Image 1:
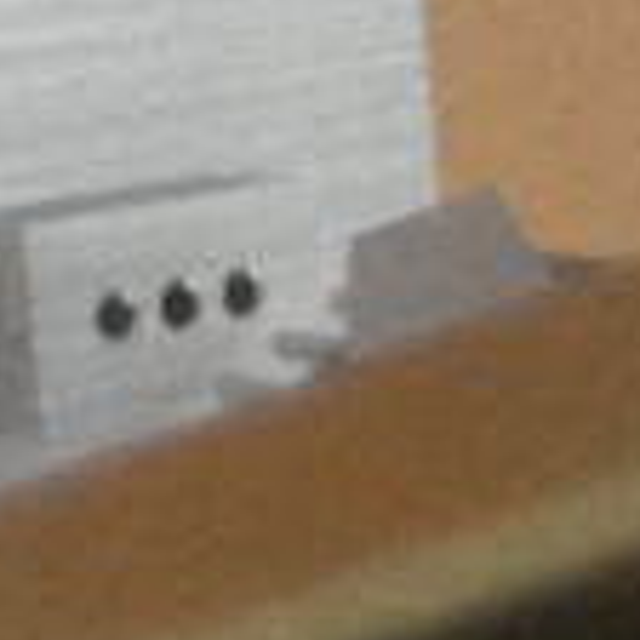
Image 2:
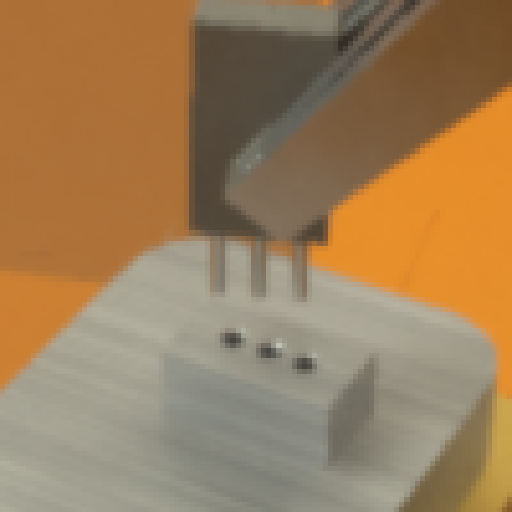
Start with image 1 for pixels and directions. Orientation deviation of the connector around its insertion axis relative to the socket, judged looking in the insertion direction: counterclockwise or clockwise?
counterclockwise

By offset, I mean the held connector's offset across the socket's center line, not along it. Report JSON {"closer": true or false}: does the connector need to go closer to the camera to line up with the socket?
{"closer": true}

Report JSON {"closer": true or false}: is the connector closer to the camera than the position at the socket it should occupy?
{"closer": false}

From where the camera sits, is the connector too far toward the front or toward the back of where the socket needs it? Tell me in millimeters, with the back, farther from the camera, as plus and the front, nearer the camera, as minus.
+2.5 mm

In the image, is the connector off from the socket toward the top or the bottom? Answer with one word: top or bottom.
bottom

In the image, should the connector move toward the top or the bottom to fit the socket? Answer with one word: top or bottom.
top

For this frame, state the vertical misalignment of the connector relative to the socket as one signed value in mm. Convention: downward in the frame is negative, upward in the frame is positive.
-1.4 mm
